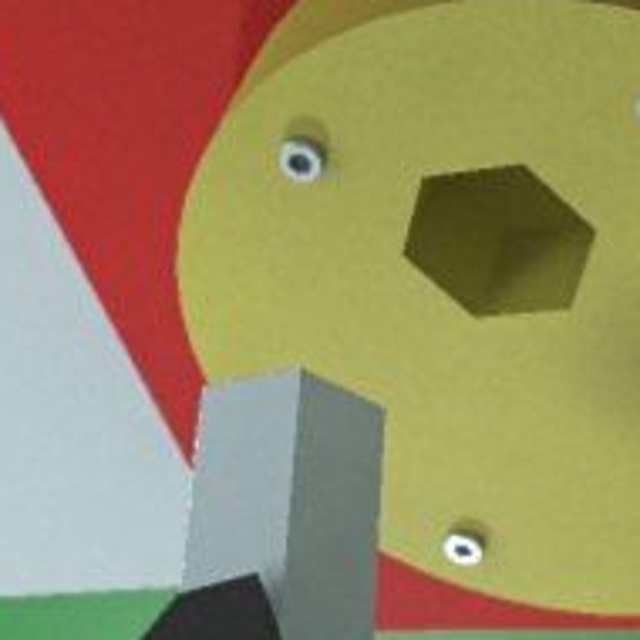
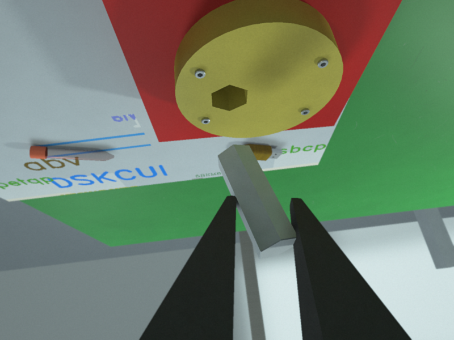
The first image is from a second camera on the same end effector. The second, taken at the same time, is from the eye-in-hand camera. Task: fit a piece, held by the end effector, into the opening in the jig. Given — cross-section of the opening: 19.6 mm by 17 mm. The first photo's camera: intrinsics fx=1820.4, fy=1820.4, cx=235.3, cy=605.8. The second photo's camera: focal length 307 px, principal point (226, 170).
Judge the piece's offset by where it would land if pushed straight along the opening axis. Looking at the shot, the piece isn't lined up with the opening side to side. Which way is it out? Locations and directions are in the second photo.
Left
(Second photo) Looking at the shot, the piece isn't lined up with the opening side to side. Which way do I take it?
Right
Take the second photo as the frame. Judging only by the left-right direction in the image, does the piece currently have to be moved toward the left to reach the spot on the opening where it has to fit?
No
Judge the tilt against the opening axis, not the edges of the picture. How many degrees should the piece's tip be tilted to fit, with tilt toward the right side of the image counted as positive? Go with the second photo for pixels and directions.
15°
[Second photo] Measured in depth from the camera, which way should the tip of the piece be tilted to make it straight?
Toward the camera
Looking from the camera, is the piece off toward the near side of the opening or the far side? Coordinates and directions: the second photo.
Far side
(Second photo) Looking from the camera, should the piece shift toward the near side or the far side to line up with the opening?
Near side
